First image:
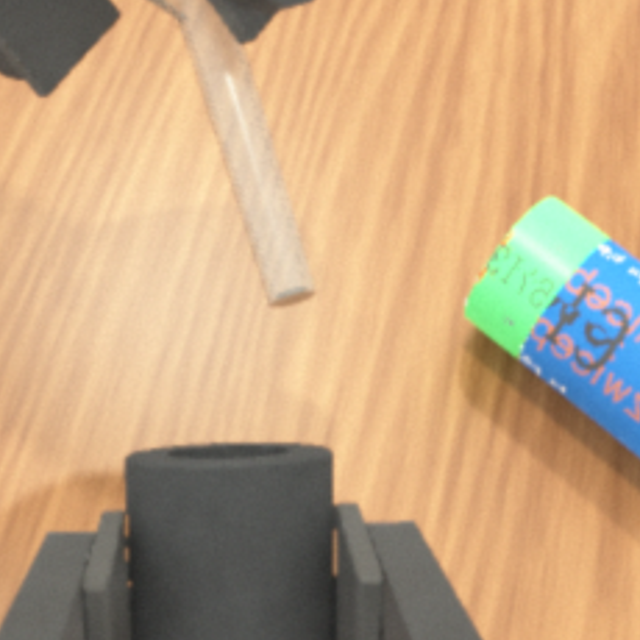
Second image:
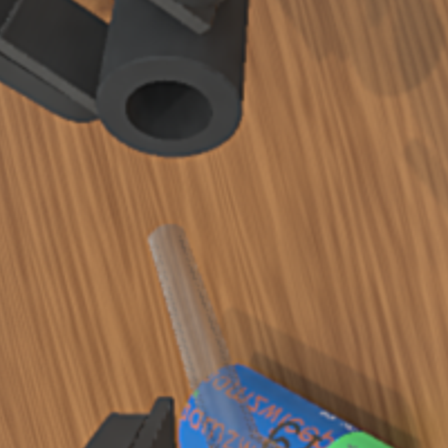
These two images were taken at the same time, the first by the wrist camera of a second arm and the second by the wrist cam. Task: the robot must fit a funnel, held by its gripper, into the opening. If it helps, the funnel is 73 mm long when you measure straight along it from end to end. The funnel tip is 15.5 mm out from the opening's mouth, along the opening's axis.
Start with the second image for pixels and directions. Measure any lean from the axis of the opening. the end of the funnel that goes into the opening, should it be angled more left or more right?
right
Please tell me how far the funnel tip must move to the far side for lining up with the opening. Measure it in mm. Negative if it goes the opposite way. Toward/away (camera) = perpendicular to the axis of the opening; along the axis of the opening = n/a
-10
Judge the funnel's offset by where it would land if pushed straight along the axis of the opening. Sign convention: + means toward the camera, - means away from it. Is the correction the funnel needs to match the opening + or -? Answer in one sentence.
The correction is +.
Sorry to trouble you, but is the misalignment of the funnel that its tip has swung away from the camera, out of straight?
Yes
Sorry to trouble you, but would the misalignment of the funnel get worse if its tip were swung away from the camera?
Yes
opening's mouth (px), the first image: (228, 451)
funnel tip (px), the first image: (292, 299)
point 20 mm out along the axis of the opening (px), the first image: (222, 257)
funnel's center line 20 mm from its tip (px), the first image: (241, 131)
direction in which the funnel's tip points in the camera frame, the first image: [0.26, 0.95, -0.15]
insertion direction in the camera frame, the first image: [0.03, 1.00, 0.08]
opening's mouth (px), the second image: (168, 111)
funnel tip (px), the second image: (166, 236)
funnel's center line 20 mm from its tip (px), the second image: (202, 346)
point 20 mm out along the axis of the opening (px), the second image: (156, 219)
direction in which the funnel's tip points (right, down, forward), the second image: [-0.32, -0.79, 0.53]
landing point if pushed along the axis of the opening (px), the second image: (175, 155)
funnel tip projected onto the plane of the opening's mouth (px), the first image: (297, 443)
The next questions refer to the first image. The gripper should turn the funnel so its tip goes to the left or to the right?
So the tip goes to the left.
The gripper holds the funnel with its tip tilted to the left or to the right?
The tip is tilted to the right.
